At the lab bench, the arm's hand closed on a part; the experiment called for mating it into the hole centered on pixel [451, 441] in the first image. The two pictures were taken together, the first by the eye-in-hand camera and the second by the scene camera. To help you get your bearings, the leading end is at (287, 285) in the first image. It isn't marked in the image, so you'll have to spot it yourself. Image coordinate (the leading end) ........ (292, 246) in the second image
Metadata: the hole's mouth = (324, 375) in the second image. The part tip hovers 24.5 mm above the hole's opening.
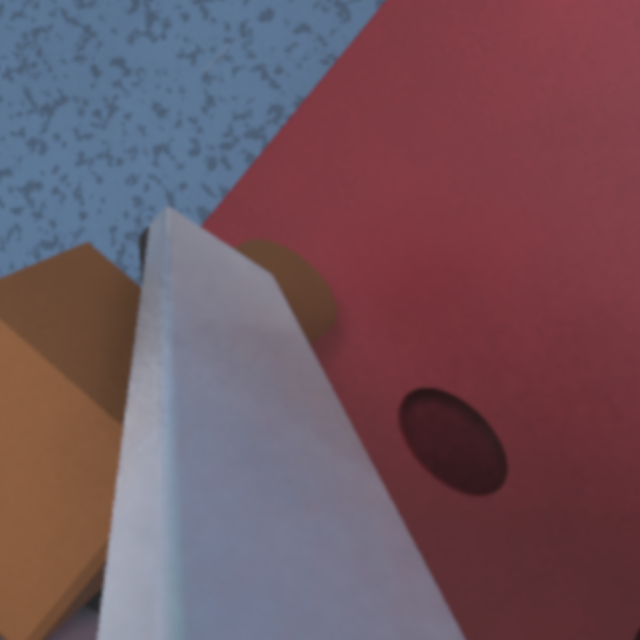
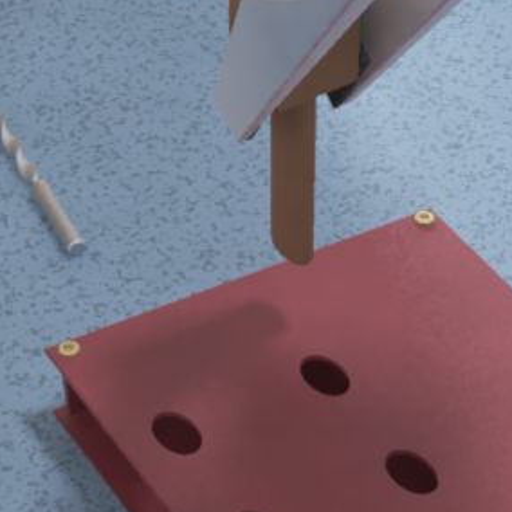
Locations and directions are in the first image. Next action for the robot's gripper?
Swing the part's tail end 10° toward the top of the picture and 4° further from the camera, pivoting on its leading end. Shift the part 27.0 mm toward the bottom of the picture and 11.7 mm nearer to the camera. Then push it straight in.
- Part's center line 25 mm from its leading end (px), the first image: (234, 320)
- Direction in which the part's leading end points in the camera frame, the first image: [0.39, -0.23, 0.89]
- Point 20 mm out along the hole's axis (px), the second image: (323, 320)
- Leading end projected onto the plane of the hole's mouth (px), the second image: (295, 314)
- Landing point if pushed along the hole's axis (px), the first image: (345, 282)

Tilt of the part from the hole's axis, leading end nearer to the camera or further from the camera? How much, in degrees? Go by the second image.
Further, 11°

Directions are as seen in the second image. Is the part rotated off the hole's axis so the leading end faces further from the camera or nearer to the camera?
Further

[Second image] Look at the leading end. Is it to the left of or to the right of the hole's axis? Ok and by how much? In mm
Left, 8.0 mm

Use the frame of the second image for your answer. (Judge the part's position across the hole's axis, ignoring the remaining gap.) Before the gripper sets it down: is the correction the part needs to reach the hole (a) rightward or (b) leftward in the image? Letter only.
a
